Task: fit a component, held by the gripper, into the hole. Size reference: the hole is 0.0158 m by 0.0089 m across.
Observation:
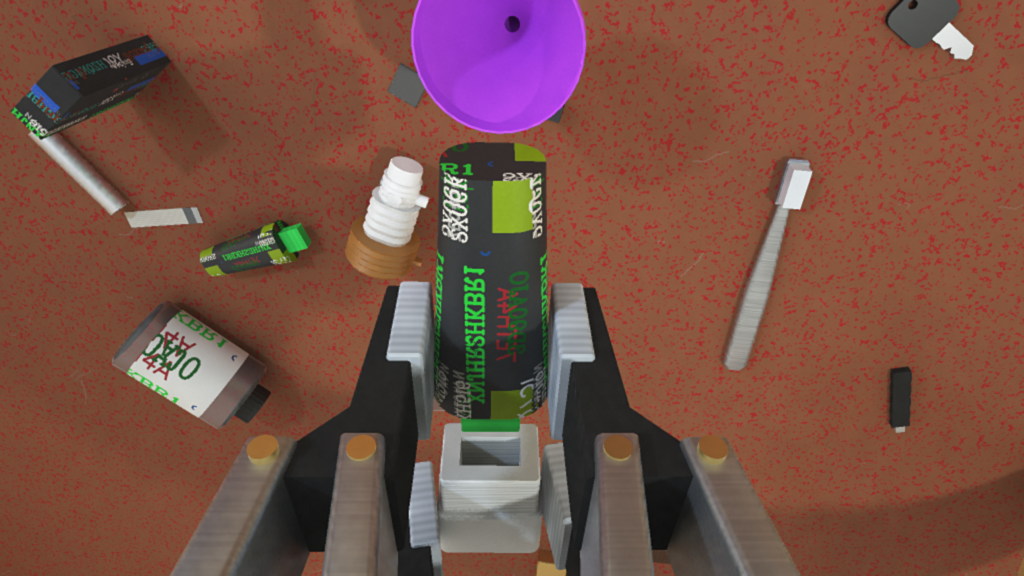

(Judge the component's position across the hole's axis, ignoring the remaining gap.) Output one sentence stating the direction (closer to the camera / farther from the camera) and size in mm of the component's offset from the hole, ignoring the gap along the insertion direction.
The component is 2 mm closer to the camera.
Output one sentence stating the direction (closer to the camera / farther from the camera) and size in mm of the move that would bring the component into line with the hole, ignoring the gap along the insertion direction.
Move it 2 mm farther from the camera.
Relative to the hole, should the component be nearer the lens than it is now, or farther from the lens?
Farther
